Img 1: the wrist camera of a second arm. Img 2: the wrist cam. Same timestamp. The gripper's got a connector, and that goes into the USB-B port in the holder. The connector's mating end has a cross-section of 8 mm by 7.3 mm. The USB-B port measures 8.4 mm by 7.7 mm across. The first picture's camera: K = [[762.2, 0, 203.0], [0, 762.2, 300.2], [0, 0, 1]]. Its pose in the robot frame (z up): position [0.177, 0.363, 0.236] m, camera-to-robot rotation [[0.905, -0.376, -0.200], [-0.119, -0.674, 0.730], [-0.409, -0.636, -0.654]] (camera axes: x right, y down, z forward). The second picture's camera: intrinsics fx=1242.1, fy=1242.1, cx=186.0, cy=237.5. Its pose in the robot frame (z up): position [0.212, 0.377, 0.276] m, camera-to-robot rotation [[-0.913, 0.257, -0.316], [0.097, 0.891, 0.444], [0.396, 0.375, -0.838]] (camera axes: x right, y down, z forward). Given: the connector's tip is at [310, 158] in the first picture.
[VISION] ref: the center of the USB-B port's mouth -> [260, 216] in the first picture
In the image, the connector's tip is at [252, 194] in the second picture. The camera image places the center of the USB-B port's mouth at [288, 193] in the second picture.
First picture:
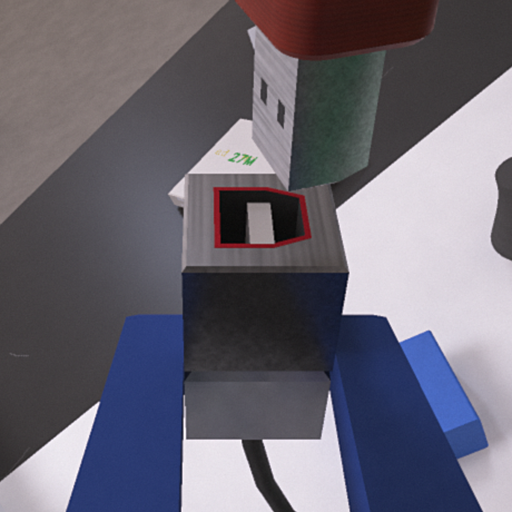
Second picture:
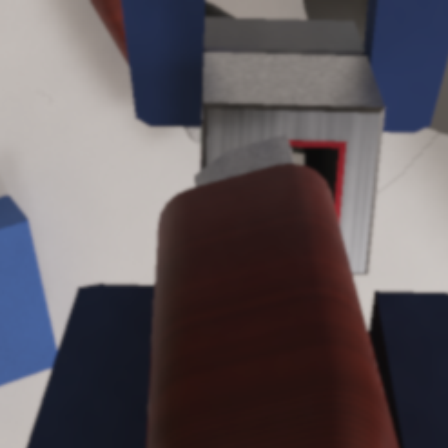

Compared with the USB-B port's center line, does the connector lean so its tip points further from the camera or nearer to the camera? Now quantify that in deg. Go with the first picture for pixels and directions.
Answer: 1° further
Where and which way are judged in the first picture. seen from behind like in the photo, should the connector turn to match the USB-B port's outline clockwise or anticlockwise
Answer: clockwise
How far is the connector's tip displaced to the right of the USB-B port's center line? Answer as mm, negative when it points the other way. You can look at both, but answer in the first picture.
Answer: 3.9
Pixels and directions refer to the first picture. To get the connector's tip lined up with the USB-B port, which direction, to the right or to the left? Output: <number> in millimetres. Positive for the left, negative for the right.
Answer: 3.9
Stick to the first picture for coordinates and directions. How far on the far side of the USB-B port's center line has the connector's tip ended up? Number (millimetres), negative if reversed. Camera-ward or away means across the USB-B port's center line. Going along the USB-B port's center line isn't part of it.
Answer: -3.3
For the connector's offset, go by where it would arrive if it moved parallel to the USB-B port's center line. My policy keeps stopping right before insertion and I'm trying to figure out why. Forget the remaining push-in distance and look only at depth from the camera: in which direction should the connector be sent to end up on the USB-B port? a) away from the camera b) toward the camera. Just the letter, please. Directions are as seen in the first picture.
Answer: a
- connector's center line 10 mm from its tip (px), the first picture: [322, 40]
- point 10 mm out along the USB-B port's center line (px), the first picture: [267, 119]
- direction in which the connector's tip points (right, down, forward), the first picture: [0.01, 0.72, 0.69]
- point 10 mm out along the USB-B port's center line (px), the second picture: [296, 249]
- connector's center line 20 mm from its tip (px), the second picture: [268, 328]
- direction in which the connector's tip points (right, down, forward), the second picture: [0.00, -0.43, 0.90]
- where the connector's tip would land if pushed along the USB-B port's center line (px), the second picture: [248, 149]
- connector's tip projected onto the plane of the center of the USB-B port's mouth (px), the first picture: [301, 241]
